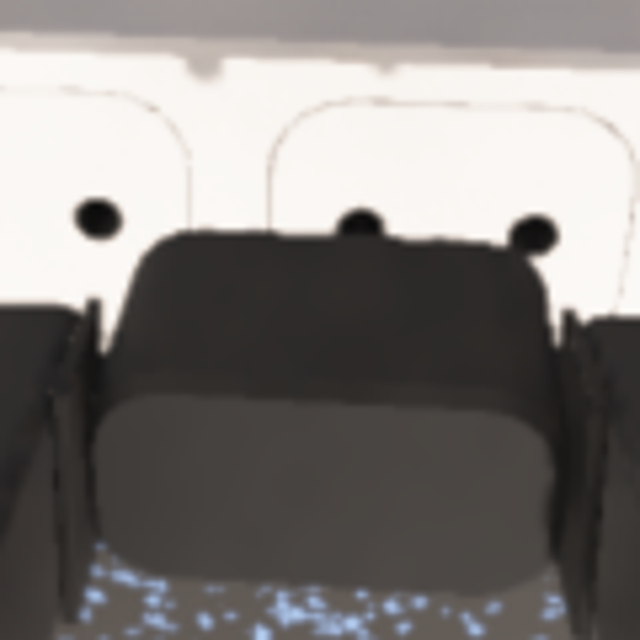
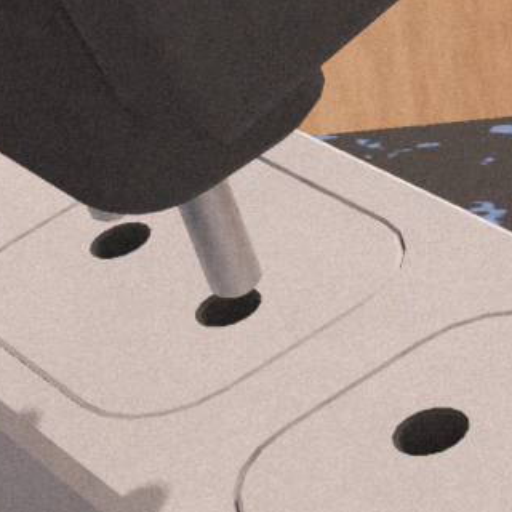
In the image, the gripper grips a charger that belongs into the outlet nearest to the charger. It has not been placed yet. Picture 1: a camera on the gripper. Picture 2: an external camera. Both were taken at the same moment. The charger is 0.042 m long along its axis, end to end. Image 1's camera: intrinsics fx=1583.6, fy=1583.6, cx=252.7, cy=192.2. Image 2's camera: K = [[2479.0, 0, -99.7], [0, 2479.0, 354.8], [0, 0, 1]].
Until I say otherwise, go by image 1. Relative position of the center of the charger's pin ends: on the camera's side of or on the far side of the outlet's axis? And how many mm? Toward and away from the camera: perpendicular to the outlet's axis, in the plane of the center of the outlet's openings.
Camera's side, 4.3 mm
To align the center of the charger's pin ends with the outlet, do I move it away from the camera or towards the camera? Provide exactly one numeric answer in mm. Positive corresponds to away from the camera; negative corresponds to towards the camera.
+4.3
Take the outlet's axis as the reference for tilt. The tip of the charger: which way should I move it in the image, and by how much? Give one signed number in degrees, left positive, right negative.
2°
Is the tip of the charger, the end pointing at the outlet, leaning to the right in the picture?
Yes
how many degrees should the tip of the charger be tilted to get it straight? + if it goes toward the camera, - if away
+2°
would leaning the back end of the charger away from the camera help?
yes
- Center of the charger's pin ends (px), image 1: (345, 246)
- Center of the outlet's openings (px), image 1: (447, 232)
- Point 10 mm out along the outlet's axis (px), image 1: (451, 282)
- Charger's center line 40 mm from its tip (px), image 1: (322, 484)
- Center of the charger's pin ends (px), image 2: (174, 245)
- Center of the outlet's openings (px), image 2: (172, 272)
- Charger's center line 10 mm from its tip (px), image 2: (136, 149)
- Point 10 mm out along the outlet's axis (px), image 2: (137, 179)
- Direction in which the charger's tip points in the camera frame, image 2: [0.37, 0.76, 0.54]
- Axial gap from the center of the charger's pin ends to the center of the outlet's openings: 9.1 mm
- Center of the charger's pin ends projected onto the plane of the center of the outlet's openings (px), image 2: (206, 333)
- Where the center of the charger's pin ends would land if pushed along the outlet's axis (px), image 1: (346, 202)
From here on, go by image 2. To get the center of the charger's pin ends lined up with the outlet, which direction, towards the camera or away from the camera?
Away
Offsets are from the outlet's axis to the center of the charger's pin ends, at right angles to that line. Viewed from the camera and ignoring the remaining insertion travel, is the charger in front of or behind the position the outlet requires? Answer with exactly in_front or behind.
in_front
